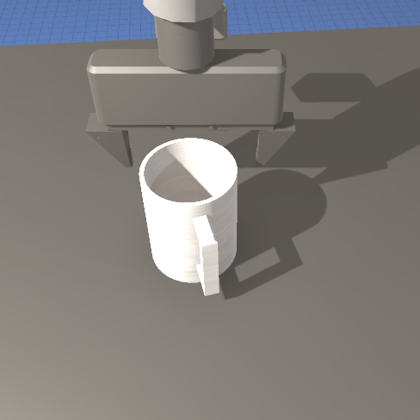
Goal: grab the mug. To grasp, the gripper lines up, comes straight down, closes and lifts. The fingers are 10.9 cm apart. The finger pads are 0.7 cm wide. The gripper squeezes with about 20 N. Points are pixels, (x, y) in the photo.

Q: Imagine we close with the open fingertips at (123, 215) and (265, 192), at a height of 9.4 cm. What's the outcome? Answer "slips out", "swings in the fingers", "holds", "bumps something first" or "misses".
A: slips out
